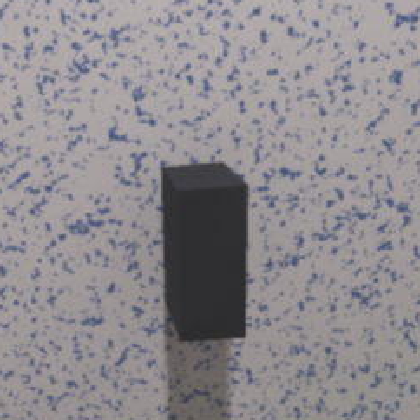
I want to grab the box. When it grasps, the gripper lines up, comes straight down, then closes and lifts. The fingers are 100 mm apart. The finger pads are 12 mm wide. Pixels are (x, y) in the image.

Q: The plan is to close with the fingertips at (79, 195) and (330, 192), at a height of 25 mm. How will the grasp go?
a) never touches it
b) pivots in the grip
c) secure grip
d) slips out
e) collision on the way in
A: c
